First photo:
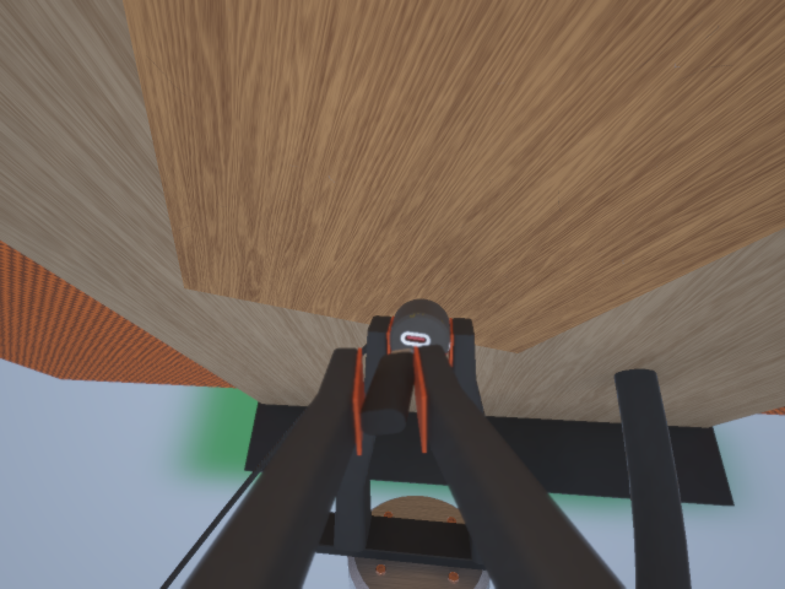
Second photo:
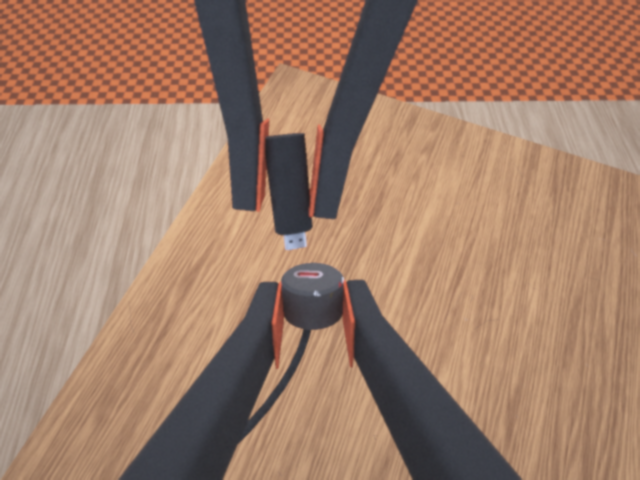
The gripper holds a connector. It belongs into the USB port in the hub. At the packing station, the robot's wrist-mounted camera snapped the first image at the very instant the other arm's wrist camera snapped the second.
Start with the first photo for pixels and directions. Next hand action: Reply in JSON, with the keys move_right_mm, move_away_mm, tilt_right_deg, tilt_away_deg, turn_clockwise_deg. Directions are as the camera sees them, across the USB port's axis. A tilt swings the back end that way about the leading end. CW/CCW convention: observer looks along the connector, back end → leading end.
{"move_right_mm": 4.3, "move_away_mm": -0.3, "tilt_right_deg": 3, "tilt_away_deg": 0, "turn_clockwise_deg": 20}
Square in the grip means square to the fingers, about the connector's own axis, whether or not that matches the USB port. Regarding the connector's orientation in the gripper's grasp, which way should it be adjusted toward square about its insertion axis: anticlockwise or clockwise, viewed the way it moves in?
Clockwise
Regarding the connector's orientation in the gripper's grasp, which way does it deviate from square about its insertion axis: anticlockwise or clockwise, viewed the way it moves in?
Anticlockwise
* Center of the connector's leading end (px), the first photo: (402, 352)
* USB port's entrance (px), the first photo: (415, 339)
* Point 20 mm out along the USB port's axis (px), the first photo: (412, 366)
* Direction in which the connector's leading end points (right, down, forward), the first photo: [0.18, -0.35, 0.92]
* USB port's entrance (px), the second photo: (308, 274)
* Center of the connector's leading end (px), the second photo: (295, 247)
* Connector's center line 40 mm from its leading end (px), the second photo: (283, 136)
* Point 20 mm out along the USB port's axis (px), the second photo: (306, 225)
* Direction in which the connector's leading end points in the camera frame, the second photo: [0.08, 0.91, 0.40]
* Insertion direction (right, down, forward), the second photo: [0.02, 0.91, 0.41]
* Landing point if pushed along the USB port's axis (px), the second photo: (297, 274)
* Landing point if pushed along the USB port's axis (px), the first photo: (404, 338)
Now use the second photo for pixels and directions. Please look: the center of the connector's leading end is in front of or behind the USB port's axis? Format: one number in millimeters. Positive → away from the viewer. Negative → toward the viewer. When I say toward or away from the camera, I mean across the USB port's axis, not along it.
0.5
